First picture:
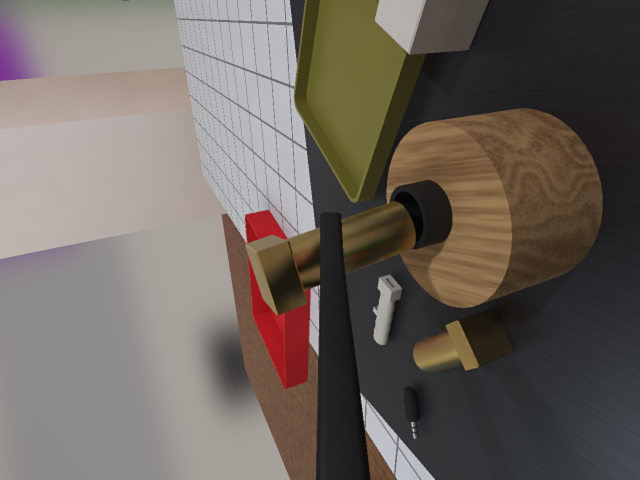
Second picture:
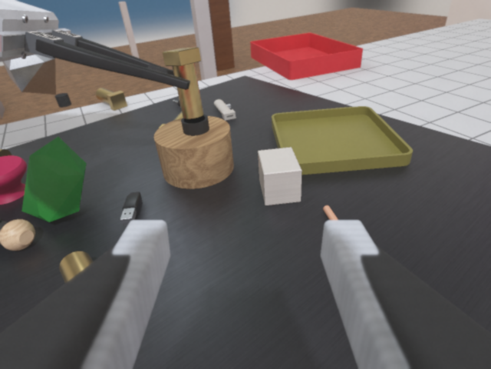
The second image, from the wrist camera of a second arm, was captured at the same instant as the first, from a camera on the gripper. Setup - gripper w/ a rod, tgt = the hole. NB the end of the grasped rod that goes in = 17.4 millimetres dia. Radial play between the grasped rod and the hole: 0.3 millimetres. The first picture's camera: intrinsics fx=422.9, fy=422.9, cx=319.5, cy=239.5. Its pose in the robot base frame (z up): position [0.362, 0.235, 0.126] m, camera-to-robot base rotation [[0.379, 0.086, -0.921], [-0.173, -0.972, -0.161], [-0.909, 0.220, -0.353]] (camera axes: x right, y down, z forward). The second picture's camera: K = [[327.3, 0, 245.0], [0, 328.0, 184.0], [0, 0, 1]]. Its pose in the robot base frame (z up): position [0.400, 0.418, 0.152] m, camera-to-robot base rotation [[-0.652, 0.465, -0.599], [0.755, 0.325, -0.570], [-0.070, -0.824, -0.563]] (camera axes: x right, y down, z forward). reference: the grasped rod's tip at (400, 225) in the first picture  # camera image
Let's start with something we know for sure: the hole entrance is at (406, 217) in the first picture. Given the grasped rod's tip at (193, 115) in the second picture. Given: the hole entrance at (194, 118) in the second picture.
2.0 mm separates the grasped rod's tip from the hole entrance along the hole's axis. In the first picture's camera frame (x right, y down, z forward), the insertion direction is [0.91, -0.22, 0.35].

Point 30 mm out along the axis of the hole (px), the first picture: (326, 237)
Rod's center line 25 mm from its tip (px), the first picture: (335, 250)
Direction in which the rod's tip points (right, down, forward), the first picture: [0.90, -0.33, 0.28]
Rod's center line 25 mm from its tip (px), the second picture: (187, 84)
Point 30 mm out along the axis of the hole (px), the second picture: (188, 82)
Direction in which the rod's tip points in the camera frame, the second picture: [0.12, 0.88, 0.46]
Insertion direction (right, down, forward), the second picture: [0.07, 0.82, 0.56]
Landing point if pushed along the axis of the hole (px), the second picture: (193, 117)
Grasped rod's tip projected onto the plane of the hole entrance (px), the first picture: (405, 224)
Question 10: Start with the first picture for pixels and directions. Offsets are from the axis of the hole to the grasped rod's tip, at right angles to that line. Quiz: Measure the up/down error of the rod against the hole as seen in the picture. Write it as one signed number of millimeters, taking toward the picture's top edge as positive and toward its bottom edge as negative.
-2.1 mm
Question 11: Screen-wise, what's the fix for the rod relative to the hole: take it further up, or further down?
Take it further up on the screen.
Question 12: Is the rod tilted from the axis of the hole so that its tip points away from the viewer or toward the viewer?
Toward
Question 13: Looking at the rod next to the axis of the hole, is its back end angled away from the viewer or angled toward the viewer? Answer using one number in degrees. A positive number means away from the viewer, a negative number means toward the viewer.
5
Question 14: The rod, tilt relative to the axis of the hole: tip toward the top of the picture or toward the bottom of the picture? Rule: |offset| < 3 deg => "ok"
Up
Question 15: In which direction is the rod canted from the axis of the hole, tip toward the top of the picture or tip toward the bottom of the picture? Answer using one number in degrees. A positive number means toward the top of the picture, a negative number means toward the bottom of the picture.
6
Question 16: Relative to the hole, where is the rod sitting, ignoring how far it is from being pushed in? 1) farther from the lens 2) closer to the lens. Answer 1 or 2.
1
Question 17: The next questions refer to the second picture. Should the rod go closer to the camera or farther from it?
Closer
